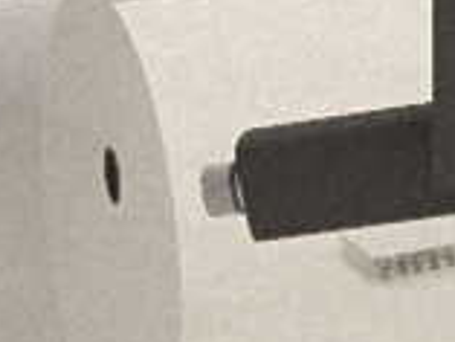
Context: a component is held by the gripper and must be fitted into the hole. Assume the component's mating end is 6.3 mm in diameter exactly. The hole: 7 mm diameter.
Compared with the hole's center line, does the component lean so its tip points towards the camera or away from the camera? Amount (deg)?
Away, 2°

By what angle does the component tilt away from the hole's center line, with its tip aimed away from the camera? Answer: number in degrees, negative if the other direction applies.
2

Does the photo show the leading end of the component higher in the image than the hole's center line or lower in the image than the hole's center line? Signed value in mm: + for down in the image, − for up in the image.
3.3
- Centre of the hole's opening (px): (112, 175)
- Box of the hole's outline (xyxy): [103, 146, 120, 205]
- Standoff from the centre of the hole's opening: 11.7 mm
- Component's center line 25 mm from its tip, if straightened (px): (418, 165)
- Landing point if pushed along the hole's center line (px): (112, 203)
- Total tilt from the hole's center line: 3°
